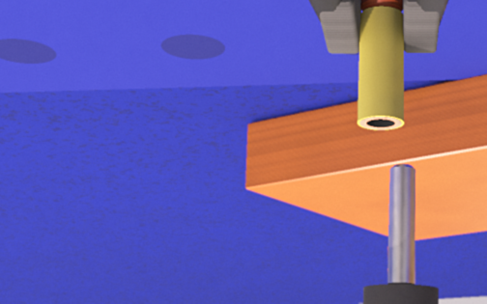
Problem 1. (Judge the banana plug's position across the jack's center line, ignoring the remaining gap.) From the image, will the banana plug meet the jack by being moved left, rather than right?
Yes

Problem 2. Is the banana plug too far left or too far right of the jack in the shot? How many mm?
Right, 3.5 mm

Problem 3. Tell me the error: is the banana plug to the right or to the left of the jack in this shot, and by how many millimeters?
To the right, 3.5 millimeters

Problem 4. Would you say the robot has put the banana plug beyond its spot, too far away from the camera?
No
